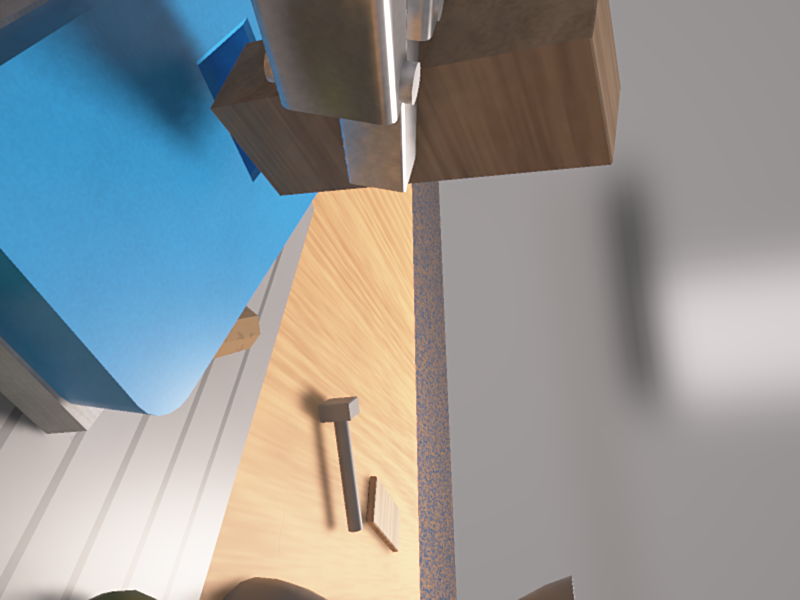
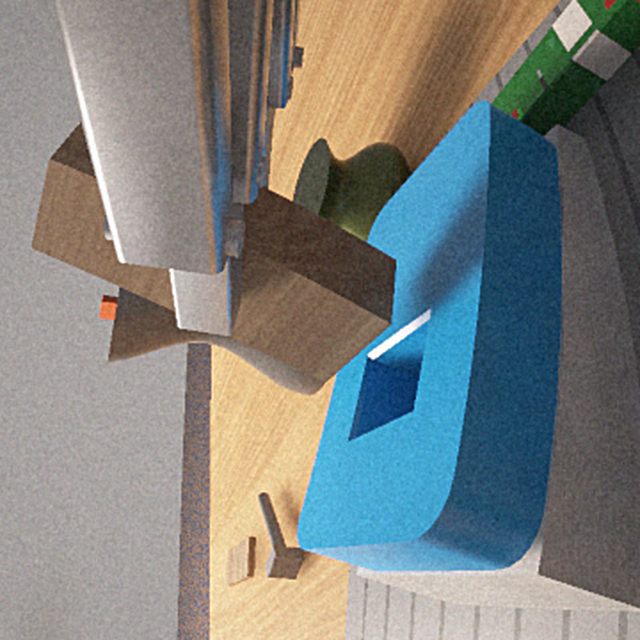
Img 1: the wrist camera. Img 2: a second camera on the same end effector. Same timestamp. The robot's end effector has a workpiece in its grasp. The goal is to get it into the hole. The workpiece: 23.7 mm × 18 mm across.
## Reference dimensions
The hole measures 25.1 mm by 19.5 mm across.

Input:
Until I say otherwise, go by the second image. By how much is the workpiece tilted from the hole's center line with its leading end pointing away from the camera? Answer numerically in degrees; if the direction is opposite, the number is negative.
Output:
3

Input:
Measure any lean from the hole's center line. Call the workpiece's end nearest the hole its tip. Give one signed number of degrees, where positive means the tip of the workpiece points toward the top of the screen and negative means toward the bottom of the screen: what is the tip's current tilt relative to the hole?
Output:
-5

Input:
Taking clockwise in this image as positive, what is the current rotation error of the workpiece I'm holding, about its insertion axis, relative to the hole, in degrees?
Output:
-13°

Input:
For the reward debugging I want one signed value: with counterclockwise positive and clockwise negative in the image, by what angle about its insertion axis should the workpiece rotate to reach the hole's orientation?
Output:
-13°

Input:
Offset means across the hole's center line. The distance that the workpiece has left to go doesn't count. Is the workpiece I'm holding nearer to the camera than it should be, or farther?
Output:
It's farther than it should be.

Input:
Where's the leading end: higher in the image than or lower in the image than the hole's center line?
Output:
Higher

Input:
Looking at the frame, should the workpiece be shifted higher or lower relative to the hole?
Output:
Lower

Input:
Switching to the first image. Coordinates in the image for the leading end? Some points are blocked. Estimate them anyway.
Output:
[262, 122]

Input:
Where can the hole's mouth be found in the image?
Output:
[250, 101]

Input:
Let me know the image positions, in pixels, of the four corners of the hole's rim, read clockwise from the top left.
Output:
[201, 65], [246, 24], [289, 129], [253, 175]

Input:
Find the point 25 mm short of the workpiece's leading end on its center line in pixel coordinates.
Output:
[370, 104]

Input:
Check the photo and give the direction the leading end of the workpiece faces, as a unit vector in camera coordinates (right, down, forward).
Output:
[-0.89, 0.00, 0.45]

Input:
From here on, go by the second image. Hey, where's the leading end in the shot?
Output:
[361, 322]

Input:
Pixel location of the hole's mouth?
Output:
[387, 379]

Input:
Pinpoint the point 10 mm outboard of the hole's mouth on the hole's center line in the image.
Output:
[344, 360]

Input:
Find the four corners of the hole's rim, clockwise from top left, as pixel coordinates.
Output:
[368, 357], [427, 314], [411, 407], [350, 436]

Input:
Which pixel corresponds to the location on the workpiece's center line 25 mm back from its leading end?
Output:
[253, 266]

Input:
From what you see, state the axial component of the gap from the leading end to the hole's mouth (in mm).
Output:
8.1

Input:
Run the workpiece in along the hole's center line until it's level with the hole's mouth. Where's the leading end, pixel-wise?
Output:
[395, 337]

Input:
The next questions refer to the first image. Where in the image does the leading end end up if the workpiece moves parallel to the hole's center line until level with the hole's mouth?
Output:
[229, 125]
